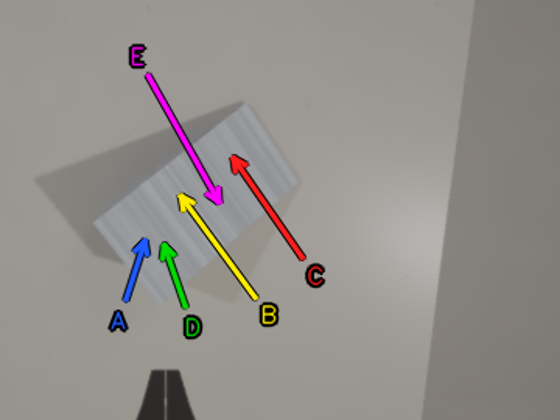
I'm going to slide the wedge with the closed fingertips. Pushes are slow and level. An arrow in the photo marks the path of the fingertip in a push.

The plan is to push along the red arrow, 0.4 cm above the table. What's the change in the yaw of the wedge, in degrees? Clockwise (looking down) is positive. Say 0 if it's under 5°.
-33
